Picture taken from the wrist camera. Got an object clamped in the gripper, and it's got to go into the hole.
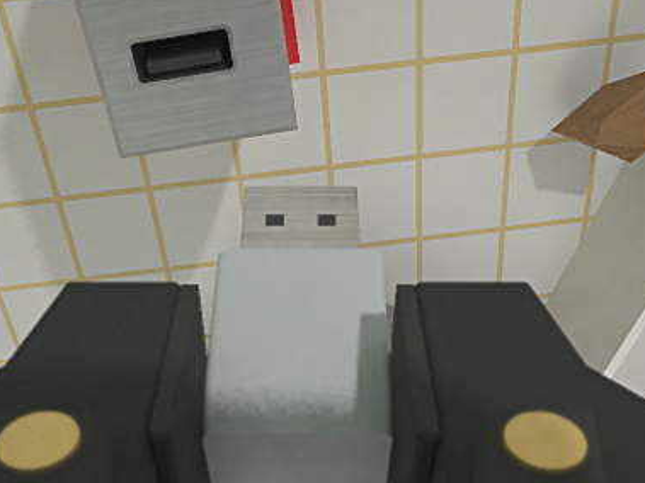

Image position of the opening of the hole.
(182, 56)
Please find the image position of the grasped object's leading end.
(301, 201)
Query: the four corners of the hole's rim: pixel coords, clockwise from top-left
(129, 43), (226, 27), (234, 68), (139, 84)
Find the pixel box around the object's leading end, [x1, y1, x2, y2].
[244, 184, 357, 217]
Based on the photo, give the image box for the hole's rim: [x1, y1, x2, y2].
[129, 27, 234, 84]
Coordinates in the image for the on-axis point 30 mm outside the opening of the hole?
(170, 134)
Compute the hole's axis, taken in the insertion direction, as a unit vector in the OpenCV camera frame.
[-0.09, -0.60, 0.80]
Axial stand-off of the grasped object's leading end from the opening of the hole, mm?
Unclear when looking along the axis: roughly 17 to 29 mm. A look from the side would settle it.
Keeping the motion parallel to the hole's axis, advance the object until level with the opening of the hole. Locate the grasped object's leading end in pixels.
(285, 122)
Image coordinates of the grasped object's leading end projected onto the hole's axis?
(172, 124)
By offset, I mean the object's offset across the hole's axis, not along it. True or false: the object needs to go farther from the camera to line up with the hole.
False
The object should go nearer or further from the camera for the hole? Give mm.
Nearer, 8.7 mm.
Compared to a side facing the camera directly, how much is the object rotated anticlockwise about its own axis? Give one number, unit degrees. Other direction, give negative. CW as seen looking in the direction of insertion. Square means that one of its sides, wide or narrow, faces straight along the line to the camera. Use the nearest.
+1.2
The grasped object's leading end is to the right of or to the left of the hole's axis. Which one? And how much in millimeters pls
13.0 mm right
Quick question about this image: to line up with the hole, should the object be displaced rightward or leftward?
It should be displaced leftward.
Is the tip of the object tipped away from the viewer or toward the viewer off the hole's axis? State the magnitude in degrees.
15.6° toward
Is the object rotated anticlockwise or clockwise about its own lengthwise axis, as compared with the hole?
clockwise
